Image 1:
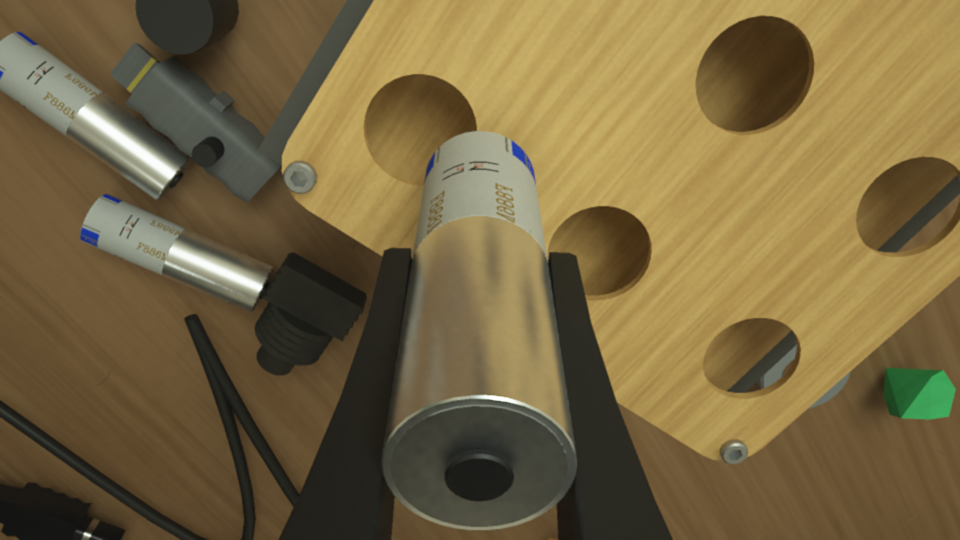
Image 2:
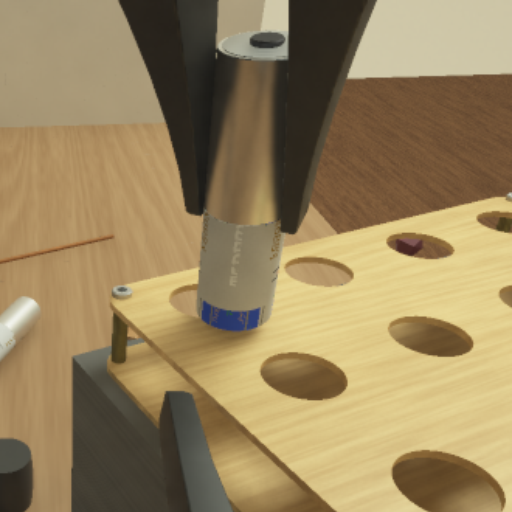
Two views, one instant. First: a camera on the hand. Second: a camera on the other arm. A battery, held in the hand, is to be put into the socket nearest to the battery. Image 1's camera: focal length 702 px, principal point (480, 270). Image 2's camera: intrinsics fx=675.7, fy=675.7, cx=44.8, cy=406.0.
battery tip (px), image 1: (479, 182)
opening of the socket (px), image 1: (420, 131)
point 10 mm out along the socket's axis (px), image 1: (416, 146)
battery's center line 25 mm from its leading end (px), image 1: (479, 250)
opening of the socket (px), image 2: (204, 300)
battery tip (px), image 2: (233, 309)
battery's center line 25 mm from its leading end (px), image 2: (243, 231)
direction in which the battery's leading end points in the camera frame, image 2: [0.09, 0.73, 0.68]
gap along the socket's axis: 4 mm
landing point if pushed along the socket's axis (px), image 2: (231, 322)
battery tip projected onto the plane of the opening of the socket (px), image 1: (479, 175)

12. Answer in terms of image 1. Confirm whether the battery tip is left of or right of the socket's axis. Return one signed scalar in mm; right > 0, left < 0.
12

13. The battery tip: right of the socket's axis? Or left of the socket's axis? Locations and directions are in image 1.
right

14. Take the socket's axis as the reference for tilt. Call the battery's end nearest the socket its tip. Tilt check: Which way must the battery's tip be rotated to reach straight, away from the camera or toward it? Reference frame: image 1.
The tip must be rotated 7° away from the camera.

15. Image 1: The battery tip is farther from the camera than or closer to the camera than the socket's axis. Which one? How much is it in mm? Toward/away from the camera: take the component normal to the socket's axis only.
7 mm farther

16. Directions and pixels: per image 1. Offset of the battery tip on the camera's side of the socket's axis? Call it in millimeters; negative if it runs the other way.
-7
